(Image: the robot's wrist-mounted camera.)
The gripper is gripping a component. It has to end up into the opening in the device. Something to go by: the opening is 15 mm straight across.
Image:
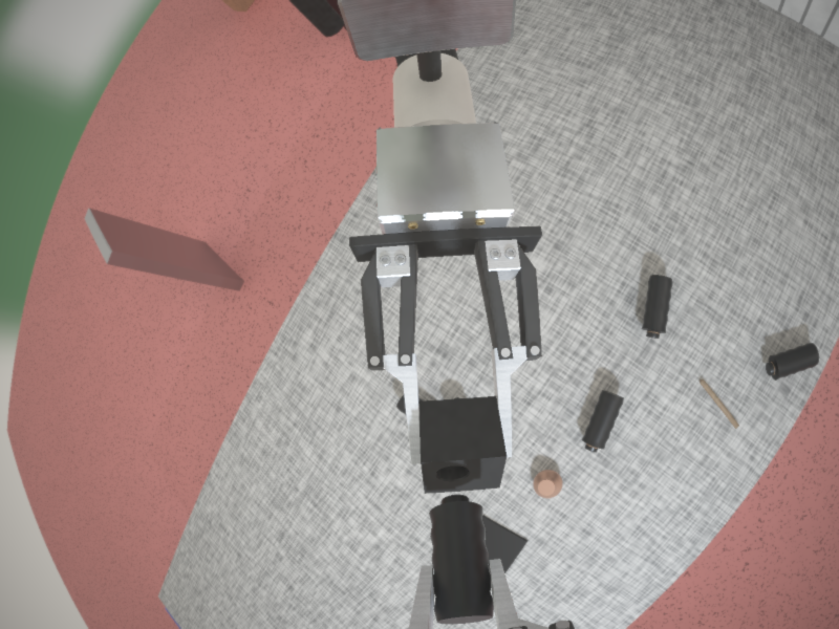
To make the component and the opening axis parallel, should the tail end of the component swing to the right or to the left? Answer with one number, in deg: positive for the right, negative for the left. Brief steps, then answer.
Leading end at (455, 499)
50 mm back along its center line: (463, 603)
If it were straight, that would be at (462, 603)
The difference has a component of 0.9 px to the right
At about 2.44 px/mm, that's 0.9 / 2.44 = 0.4 mm
Its tail end leans asin(0.4 / 50) = 0° that way
Final answer: 0
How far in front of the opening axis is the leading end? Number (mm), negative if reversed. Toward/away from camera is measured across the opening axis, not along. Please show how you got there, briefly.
Leading end at (455, 499), opening at (452, 473)
Gap along the axis ≈ 12.3 mm
Pushed straight in, it lands at (453, 477)
Its miss has a component of 3.1 px away from the viewer
Scale that way ≈ 0.93 px/mm
Offset = 3.1 / 0.93 = 3.3 mm
Final answer: -3.3
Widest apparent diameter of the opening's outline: 32 px
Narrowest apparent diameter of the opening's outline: 14 px
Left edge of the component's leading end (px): (441, 501)
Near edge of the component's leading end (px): (454, 494)
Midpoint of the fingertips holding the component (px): (461, 573)
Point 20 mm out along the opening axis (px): (455, 512)
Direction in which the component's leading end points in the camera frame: [-0.03, -0.65, 0.76]
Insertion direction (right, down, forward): [-0.03, -0.65, 0.76]
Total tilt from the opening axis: 1 degree
